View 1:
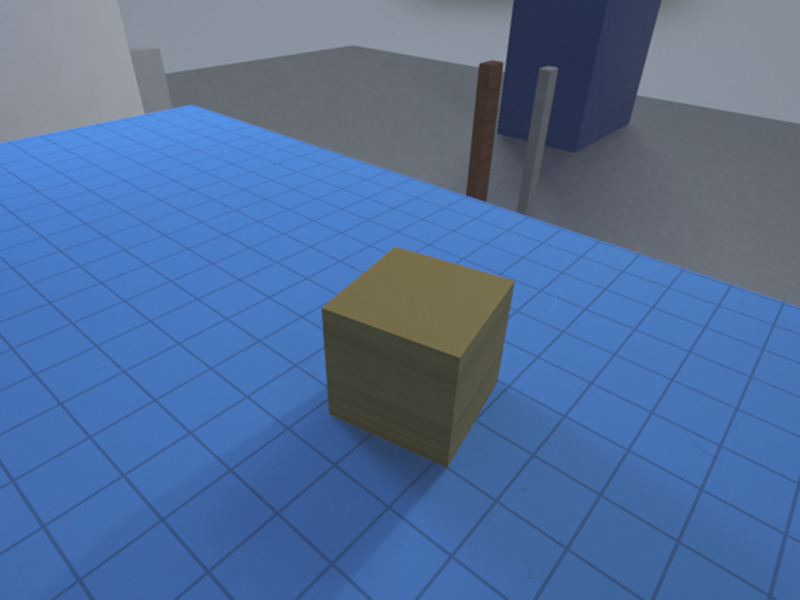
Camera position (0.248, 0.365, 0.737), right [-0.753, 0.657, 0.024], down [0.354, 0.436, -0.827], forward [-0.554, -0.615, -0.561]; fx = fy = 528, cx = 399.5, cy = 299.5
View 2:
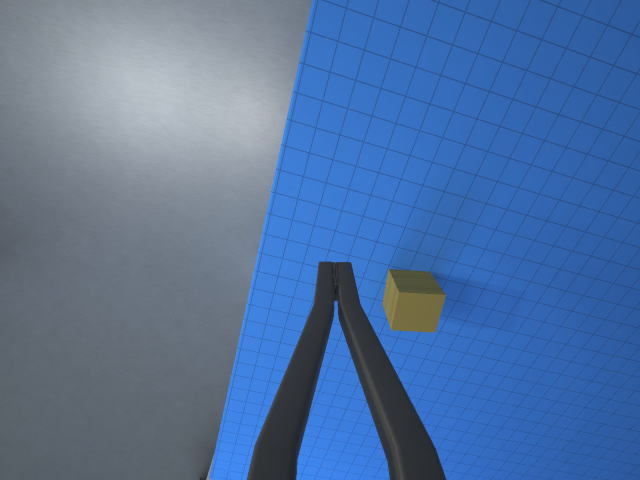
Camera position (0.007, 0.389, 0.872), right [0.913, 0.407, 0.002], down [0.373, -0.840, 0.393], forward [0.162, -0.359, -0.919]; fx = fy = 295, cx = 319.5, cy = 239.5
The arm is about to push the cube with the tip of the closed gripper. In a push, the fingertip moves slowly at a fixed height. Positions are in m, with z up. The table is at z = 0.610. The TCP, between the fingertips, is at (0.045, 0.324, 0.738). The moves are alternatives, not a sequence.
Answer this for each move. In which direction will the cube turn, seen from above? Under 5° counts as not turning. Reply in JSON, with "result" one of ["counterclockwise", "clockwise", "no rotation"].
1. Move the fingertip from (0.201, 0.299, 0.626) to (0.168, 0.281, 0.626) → {"result": "no rotation"}
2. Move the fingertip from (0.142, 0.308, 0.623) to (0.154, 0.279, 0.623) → {"result": "no rotation"}
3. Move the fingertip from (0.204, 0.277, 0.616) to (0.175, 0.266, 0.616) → {"result": "clockwise"}
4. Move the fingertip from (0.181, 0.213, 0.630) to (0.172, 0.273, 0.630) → {"result": "counterclockwise"}
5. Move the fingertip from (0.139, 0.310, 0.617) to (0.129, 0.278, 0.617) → {"result": "counterclockwise"}
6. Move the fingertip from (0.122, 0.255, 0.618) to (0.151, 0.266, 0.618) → {"result": "counterclockwise"}
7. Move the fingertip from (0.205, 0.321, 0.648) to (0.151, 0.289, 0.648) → {"result": "counterclockwise"}
